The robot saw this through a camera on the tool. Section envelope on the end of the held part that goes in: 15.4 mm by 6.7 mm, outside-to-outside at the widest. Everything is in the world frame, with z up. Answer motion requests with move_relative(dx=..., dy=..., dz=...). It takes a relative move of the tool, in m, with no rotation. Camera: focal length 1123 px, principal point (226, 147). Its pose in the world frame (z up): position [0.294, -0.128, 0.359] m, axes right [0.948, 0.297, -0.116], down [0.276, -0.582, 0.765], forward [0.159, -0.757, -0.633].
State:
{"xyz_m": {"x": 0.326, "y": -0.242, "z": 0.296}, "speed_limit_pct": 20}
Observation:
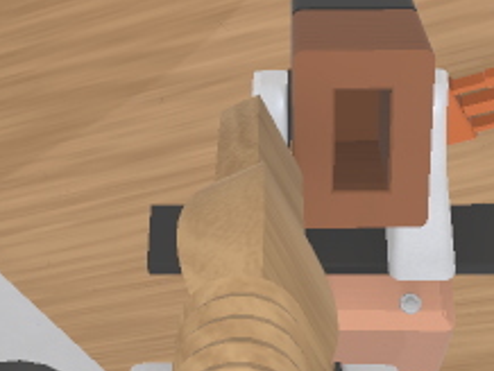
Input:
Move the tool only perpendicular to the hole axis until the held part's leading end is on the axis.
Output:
move_relative(dx=0.015, dy=0.005, dz=-0.001)
